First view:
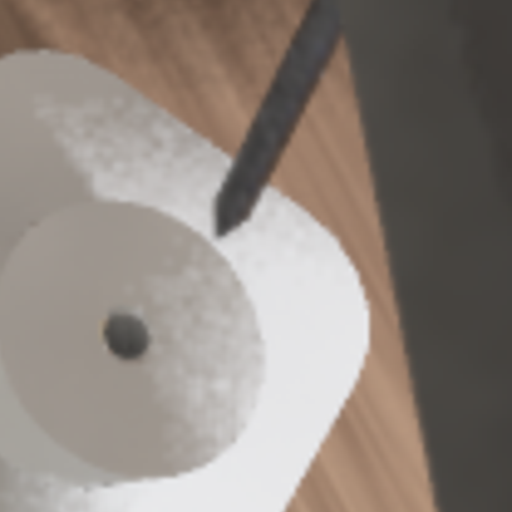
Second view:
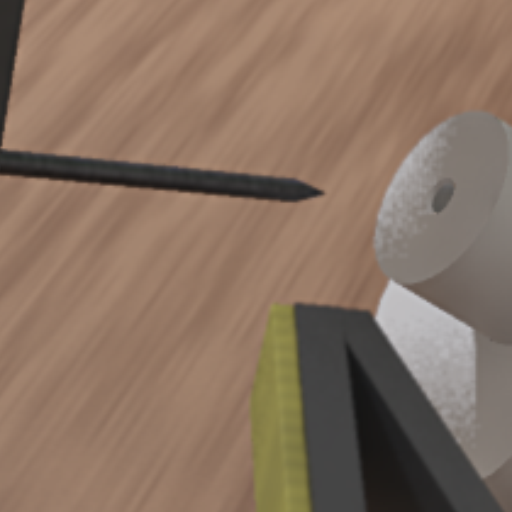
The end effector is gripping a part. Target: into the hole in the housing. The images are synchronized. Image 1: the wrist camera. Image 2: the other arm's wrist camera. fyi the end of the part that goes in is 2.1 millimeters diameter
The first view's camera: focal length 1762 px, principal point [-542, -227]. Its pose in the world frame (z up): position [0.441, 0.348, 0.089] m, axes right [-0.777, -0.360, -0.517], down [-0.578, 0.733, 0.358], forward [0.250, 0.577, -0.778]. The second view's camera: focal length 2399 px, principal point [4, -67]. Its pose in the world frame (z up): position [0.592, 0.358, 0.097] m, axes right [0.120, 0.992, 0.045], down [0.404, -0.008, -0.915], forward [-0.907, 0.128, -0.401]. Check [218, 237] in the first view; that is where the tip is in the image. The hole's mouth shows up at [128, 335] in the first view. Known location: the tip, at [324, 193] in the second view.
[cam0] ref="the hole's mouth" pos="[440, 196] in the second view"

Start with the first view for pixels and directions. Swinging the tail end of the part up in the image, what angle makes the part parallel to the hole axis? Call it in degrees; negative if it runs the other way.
-22
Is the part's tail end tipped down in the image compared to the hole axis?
no
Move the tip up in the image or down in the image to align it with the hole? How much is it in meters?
down, 0.003 m
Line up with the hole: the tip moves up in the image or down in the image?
down
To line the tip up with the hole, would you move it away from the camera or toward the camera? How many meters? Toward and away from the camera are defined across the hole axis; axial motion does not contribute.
toward, 0.004 m
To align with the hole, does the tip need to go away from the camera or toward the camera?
toward
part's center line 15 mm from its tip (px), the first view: [295, 82]
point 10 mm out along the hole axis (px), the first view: [190, 313]
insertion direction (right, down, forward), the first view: [-0.02, 0.42, 0.91]
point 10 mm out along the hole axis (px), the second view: [353, 142]
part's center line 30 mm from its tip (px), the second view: [23, 164]
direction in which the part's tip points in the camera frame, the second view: [0.87, 0.13, 0.47]
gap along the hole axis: 0.009 m
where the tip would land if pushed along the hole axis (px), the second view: [406, 243]
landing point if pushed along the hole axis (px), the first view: [158, 263]
